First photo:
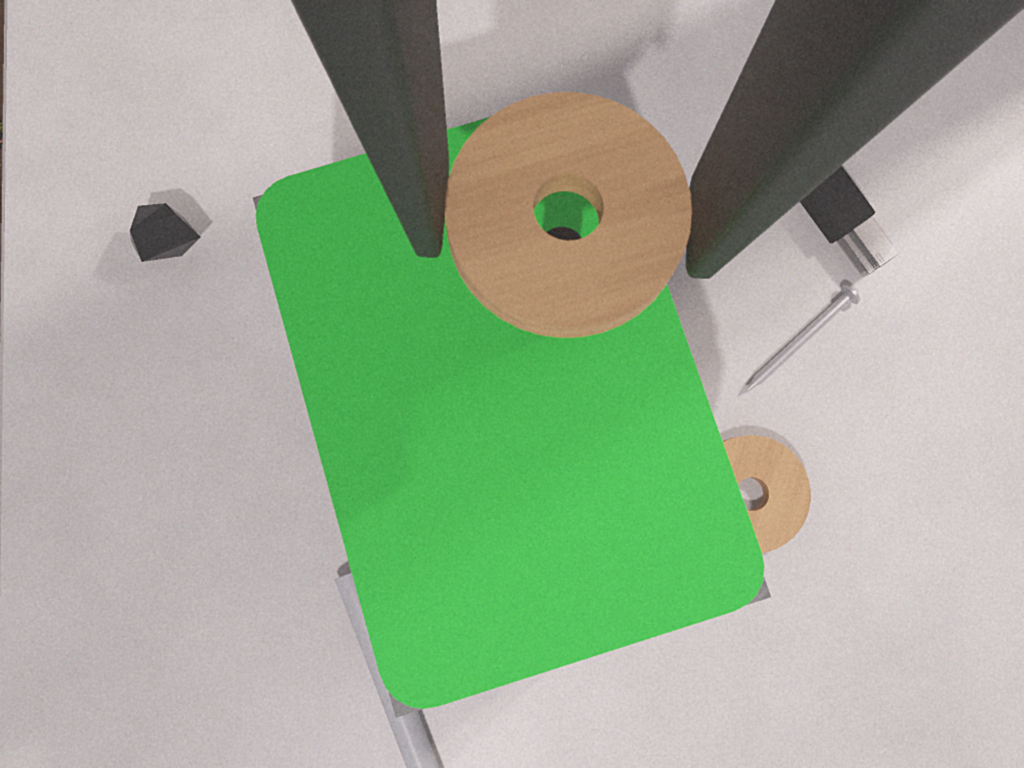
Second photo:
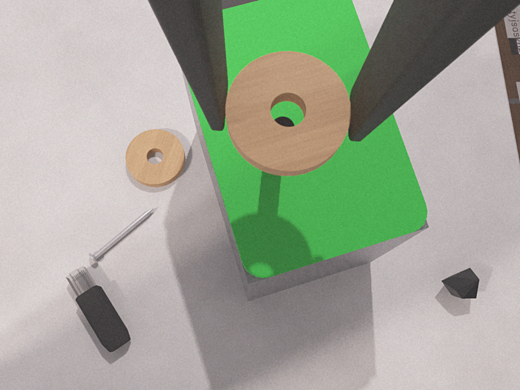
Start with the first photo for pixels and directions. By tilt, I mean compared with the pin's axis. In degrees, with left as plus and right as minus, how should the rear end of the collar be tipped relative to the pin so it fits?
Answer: +1.9°

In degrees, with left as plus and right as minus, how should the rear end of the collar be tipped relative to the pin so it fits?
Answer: +1.9°

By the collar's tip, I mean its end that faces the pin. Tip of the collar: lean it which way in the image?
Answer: Right
